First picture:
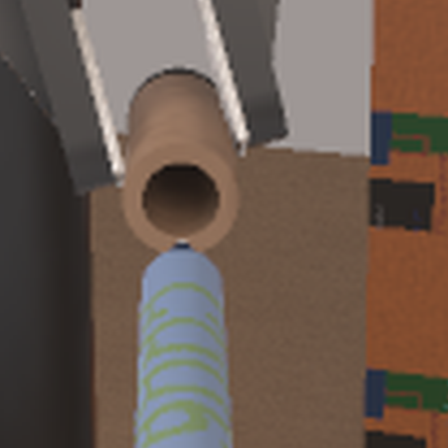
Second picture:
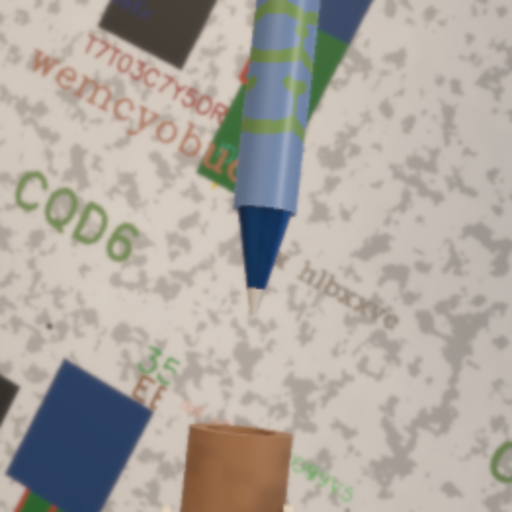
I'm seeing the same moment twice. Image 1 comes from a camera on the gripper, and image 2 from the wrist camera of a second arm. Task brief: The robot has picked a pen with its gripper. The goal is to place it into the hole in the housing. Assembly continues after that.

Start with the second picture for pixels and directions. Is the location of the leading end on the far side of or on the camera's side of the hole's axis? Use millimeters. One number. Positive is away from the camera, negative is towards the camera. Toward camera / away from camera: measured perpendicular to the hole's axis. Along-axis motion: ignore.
0

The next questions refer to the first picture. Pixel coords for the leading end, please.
(181, 242)

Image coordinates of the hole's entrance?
(180, 200)

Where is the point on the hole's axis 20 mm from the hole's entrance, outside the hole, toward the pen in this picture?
(182, 270)

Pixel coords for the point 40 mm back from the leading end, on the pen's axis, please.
(183, 424)

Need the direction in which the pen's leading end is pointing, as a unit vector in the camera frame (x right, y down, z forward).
[-0.06, -0.40, 0.92]

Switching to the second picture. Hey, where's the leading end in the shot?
(253, 315)

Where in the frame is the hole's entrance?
(241, 430)

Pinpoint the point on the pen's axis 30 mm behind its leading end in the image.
(282, 50)

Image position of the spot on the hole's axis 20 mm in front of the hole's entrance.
(260, 252)

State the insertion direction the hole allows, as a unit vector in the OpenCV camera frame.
[-0.11, 0.99, -0.02]

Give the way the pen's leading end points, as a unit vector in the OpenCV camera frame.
[-0.11, 0.99, -0.02]

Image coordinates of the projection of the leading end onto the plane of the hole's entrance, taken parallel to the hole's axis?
(240, 430)

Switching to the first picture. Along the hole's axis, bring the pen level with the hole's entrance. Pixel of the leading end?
(180, 198)

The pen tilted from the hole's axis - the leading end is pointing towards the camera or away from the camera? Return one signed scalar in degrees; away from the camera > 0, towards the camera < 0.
0
